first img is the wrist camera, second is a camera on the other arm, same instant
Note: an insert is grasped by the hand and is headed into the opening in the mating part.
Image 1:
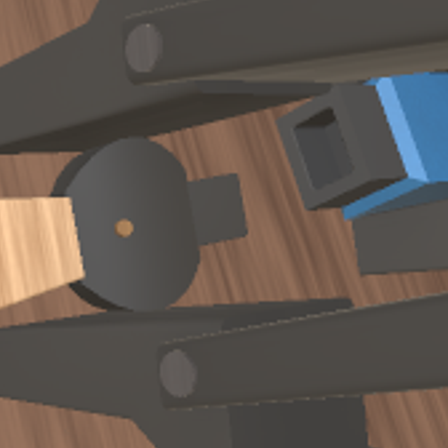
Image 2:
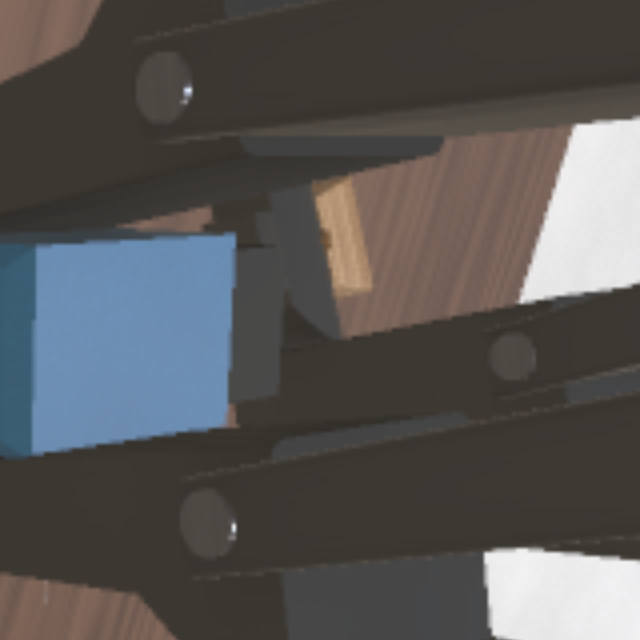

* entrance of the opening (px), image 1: (321, 148)
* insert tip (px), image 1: (232, 205)
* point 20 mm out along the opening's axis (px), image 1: (223, 152)
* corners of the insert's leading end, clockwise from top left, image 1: (217, 178), (238, 173), (248, 234), (227, 236)
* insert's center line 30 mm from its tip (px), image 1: (27, 246)
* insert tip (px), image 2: (235, 259)
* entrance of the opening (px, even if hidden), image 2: (232, 316)
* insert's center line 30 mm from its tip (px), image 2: (300, 246)
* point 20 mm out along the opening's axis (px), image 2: (347, 303)
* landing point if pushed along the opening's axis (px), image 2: (166, 264)
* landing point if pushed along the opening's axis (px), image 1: (286, 201)
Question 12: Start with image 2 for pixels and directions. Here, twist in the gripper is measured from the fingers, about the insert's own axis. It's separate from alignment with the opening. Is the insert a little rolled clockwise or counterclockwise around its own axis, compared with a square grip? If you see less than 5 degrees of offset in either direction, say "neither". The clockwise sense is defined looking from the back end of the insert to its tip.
neither
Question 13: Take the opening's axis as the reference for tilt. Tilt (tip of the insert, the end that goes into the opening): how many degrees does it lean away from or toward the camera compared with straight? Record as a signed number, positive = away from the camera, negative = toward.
-20.4°
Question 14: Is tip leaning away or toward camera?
toward
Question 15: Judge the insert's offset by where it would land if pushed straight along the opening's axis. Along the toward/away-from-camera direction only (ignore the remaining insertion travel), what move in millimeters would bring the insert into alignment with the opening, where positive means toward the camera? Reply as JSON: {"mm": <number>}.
{"mm": 7}
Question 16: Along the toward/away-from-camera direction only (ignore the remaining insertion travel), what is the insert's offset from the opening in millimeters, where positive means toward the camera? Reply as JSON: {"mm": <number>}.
{"mm": -7}
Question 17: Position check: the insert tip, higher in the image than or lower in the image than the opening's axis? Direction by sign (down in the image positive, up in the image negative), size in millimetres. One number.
-6
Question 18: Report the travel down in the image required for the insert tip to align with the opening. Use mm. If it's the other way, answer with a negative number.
+6
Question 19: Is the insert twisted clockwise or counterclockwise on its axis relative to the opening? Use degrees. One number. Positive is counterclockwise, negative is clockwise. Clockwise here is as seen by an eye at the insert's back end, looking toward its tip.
-15.2
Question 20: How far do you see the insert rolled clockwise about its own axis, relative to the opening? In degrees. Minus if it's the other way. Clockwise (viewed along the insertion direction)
+15.2
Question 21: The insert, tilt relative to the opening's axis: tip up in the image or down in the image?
down
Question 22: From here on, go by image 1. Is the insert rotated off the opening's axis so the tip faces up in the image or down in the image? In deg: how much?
up, 6.5 degrees
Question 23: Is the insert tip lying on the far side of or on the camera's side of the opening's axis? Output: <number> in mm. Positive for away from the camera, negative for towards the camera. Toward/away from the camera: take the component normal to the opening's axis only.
+6
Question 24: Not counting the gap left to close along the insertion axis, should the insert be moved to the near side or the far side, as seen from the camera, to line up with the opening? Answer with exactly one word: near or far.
near
